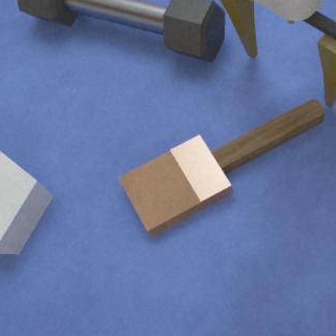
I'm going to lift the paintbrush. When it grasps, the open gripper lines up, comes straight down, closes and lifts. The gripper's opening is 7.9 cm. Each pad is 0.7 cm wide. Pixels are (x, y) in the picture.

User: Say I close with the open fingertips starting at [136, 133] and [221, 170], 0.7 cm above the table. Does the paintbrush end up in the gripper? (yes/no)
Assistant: no
